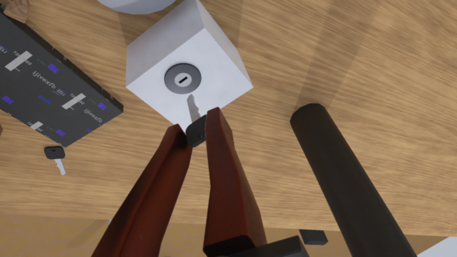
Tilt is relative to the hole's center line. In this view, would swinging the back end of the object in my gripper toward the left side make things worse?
No
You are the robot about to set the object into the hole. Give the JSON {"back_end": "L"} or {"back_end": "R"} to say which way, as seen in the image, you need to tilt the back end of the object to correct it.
{"back_end": "L"}
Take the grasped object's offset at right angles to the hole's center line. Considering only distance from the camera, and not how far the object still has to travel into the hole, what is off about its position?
It is too close to the camera
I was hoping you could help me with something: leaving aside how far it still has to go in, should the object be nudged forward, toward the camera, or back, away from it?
back
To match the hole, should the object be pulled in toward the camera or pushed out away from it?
Pushed out
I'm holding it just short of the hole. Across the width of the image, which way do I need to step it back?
To the left.
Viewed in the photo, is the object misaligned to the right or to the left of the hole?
Right
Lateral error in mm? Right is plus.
3.7 mm
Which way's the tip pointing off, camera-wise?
Away from the camera.
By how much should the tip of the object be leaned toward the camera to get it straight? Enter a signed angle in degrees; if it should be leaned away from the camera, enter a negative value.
6°
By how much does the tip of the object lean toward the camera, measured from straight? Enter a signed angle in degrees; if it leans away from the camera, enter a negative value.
-6°
